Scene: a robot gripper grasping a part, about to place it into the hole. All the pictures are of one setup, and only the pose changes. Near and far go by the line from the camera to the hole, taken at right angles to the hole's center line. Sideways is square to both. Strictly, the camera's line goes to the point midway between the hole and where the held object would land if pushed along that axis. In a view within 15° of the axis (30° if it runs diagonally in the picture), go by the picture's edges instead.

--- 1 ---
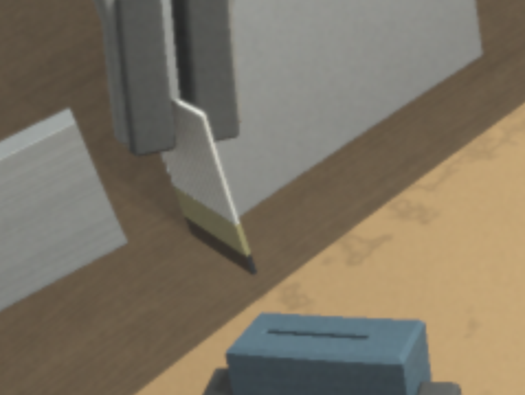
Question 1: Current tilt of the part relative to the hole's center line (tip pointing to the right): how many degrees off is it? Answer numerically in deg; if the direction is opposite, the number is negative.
8
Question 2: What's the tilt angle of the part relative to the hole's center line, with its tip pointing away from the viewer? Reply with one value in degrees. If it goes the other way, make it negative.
19
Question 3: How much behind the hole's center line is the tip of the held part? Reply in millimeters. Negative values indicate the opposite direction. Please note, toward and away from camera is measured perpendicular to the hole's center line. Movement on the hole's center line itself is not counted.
7

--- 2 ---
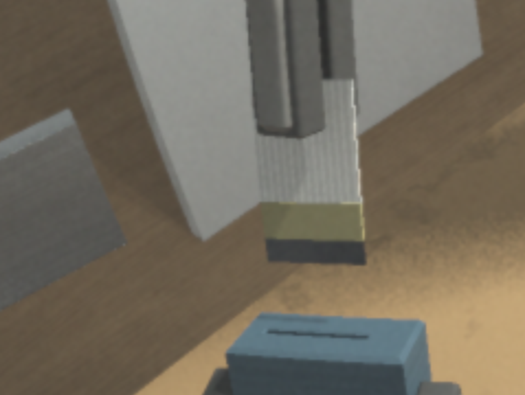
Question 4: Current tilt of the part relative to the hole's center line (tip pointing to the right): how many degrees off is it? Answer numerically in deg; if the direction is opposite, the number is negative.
-1
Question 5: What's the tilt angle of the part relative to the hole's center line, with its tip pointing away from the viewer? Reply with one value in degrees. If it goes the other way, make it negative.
-3
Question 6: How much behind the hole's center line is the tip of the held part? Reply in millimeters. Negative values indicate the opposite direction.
5

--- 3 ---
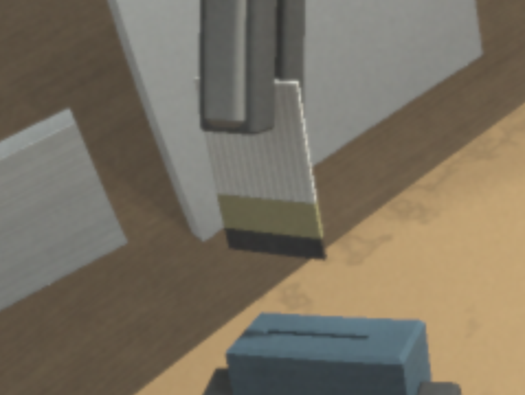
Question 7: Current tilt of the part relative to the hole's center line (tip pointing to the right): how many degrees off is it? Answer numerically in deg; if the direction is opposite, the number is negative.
3
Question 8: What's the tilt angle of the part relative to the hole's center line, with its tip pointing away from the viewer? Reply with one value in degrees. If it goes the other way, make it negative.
12
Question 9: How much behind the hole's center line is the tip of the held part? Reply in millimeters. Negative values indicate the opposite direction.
2

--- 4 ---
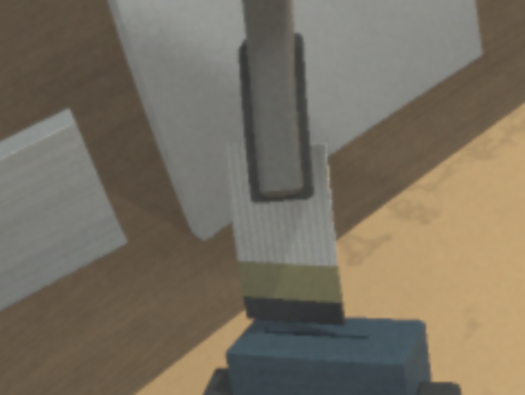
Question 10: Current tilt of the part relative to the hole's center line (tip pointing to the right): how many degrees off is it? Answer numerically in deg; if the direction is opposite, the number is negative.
0
